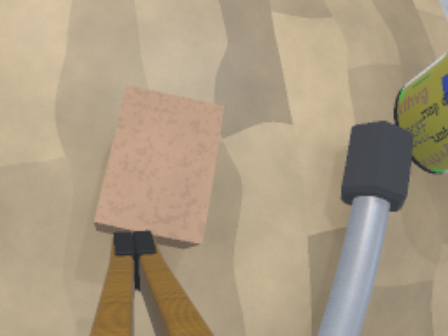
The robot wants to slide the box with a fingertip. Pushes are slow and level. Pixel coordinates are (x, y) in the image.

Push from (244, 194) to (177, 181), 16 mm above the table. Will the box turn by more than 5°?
No.
